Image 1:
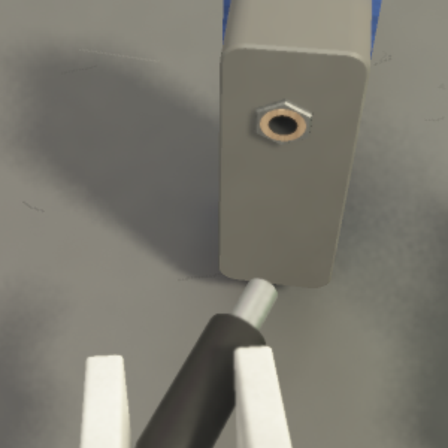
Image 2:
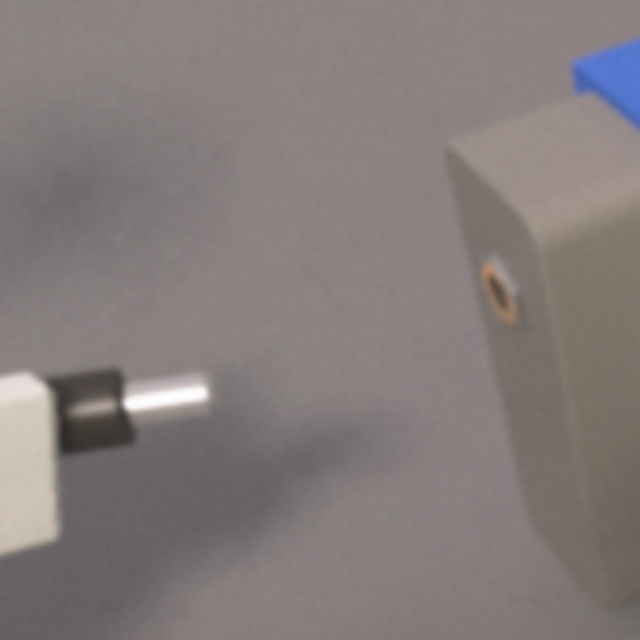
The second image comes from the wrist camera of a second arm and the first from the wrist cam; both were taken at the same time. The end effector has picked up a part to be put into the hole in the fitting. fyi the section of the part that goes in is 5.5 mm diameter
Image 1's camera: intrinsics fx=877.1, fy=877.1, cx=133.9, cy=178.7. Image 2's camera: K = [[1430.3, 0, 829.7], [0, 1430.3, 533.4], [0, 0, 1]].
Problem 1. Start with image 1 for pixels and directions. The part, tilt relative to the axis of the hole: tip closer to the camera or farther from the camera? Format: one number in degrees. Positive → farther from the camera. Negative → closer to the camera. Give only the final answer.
3
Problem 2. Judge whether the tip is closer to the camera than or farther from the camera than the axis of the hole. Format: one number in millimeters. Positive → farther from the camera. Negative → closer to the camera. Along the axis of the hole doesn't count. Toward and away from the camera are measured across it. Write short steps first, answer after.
Image 1: tip at [264, 286], hole at [282, 125]
Image 2: tip at [215, 392], hole at [498, 293]
Let g be the gap along the axis, d the offset away from image 1's camera, and s the offset to the right in image 1
s ≈ -0.1 mm
In image 1 it looks 27.7 mm out along the axis: 0.72 g + 0.69 d = 27.7
In image 2 it looks -1.9 mm across the axis (down is positive): 0.78 d + 0.62 s = -1.9
Solving: g = 40.7 mm, d = -2.4 mm
Answer: -2.4
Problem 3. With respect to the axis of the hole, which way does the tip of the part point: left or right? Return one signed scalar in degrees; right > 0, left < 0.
19
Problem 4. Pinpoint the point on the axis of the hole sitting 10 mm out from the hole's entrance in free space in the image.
[278, 162]
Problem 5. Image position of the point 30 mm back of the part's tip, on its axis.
[183, 429]
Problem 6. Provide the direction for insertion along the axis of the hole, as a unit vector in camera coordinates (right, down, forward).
[0.18, -0.76, 0.62]
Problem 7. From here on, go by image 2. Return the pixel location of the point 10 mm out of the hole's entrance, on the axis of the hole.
[434, 319]
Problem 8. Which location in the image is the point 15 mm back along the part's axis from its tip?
[90, 411]
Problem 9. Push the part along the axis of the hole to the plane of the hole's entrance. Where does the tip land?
[495, 279]
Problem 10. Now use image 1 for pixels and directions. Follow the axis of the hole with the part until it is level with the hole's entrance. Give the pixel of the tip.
[283, 117]
